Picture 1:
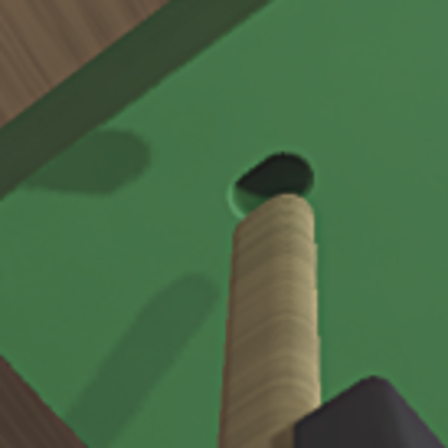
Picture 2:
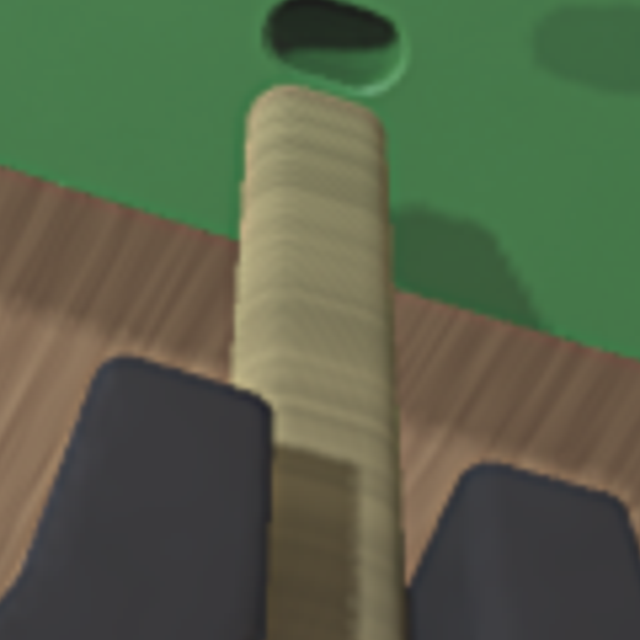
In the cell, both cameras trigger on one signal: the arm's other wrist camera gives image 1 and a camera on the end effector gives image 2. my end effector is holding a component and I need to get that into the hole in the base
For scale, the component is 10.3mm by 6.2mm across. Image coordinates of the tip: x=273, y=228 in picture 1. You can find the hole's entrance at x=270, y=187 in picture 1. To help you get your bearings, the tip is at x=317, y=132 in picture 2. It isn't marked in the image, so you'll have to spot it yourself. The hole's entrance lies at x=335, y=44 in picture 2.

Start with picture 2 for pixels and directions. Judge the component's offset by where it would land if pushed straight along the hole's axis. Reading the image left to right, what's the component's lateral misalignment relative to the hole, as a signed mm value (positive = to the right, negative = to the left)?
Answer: -1 mm
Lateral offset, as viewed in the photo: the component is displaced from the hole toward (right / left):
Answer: Left
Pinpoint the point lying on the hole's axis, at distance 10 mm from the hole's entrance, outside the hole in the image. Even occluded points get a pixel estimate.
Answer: x=335, y=101
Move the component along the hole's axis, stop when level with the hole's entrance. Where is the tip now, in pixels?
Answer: x=318, y=47
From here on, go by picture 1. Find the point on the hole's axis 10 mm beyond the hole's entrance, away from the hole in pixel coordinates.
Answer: x=269, y=221
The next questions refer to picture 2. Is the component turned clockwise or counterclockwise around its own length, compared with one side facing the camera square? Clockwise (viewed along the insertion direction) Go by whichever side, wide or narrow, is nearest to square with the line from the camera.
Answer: clockwise
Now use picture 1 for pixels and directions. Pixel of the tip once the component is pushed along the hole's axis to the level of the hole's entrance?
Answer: x=274, y=178
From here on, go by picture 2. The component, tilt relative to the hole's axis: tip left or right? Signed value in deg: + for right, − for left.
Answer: 0
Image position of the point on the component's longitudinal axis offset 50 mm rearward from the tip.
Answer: x=313, y=543
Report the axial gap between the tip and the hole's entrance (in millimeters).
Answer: 14 mm
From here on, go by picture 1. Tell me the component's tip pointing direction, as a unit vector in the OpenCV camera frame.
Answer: [0.00, -0.33, 0.95]
